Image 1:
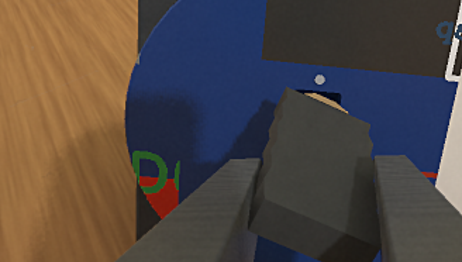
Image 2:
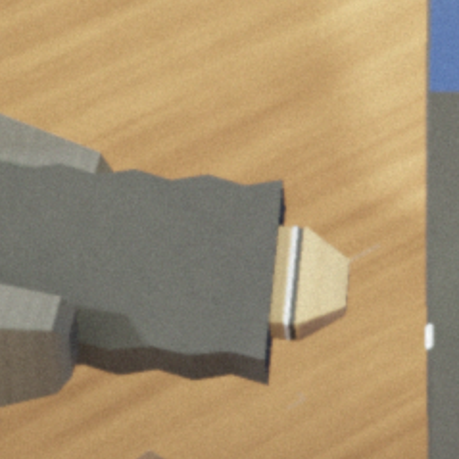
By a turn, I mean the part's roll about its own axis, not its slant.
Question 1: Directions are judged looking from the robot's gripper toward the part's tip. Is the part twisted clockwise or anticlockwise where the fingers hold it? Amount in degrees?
28° clockwise
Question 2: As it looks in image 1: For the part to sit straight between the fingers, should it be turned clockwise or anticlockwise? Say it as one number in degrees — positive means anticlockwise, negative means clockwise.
28
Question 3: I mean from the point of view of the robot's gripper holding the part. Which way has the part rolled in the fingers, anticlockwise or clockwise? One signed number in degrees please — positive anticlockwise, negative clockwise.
-28
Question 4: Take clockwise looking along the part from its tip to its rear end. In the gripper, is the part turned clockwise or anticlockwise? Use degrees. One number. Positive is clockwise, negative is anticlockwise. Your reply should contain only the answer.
-28
